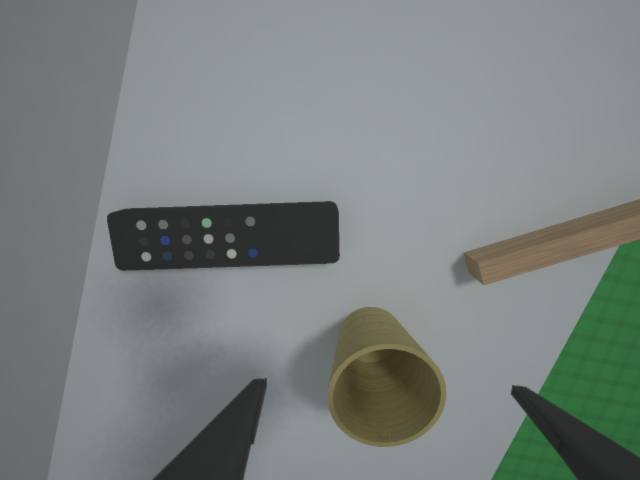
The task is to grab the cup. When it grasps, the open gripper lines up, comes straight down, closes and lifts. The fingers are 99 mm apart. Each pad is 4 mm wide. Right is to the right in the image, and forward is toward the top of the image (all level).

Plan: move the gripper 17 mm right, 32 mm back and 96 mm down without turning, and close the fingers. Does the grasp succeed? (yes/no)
no

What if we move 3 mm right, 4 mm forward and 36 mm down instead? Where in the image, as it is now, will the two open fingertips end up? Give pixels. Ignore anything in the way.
(283, 330) and (480, 335)

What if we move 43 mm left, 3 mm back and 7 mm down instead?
(167, 378) and (400, 384)

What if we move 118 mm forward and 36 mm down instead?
(269, 85) and (501, 93)

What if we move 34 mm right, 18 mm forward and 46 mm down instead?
(344, 295) and (534, 301)

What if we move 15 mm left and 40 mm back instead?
(234, 464) and (464, 470)

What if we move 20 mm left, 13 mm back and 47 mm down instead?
(243, 348) and (426, 353)

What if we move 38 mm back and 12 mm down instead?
(273, 439) and (487, 444)
